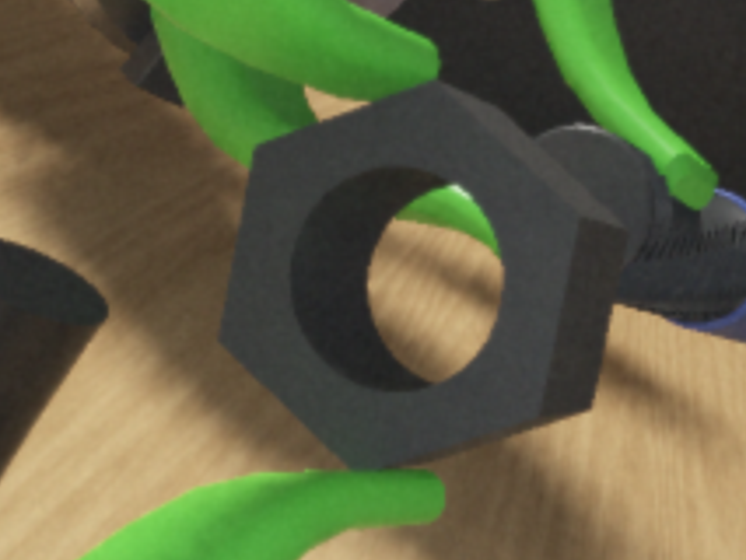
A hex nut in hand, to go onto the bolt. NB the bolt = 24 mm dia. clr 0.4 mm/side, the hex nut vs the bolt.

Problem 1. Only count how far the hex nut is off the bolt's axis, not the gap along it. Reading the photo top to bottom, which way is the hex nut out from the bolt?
Toward the bottom
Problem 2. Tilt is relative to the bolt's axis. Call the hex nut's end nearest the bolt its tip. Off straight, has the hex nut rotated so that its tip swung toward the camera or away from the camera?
Away from the camera
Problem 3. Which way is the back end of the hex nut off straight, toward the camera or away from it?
Toward the camera, by 5°.
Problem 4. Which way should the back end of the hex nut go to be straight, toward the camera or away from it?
Away from the camera, by 5°.
